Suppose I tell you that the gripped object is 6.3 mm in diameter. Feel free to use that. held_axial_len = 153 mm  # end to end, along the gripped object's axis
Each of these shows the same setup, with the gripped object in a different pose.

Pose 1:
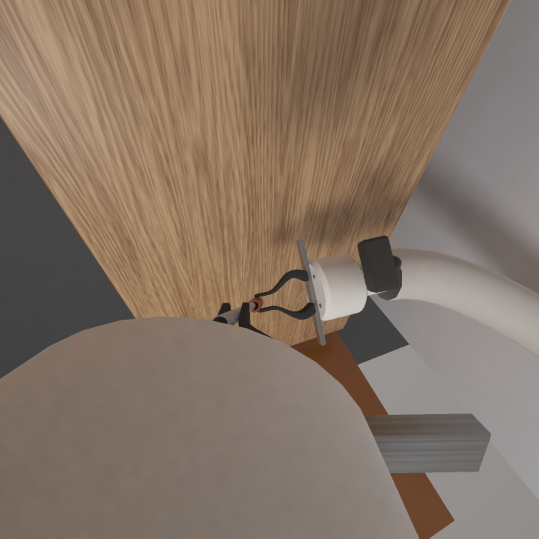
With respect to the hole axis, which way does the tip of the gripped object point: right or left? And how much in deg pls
Left, 2.6°
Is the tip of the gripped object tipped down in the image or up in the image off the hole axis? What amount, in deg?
Down, 4.1°
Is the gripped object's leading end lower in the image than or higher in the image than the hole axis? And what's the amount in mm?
Higher, 2 mm

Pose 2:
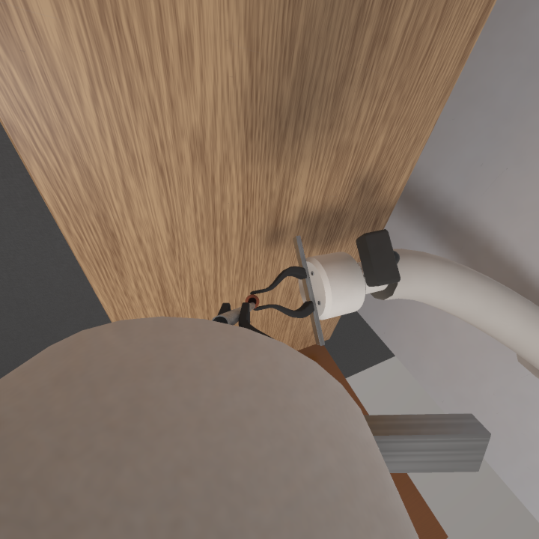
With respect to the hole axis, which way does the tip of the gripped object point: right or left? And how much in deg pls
Right, 2.4°
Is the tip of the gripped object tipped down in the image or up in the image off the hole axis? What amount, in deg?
Up, 0.1°
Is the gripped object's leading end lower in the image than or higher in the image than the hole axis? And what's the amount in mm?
Lower, 4 mm

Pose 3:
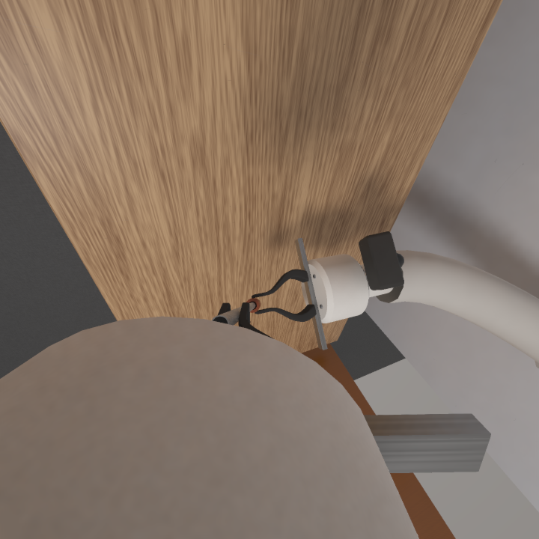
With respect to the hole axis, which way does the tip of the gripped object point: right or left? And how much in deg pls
0.0°
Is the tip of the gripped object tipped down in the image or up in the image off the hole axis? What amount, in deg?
0.0°
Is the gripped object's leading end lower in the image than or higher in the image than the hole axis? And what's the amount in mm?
0 mm

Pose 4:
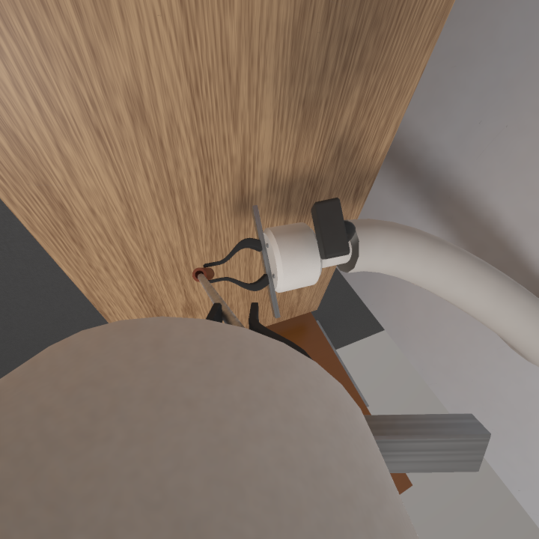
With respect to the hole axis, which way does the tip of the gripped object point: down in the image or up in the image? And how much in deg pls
Up, 10.8°
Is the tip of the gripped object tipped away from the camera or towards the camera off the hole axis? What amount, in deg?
Away, 21.1°
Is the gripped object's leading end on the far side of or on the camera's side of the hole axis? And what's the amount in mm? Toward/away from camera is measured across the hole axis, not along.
Camera's side, 3 mm
